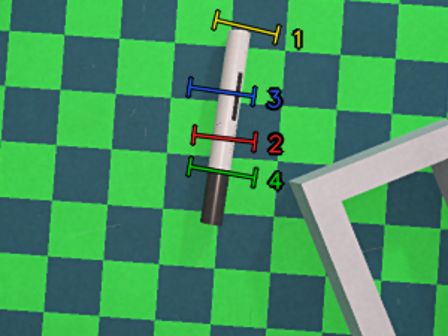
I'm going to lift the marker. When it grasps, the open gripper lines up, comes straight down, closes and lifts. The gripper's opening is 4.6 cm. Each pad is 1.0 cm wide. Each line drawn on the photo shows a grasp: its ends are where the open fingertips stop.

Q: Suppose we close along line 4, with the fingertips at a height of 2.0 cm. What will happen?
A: The fingers miss it, and close on air.
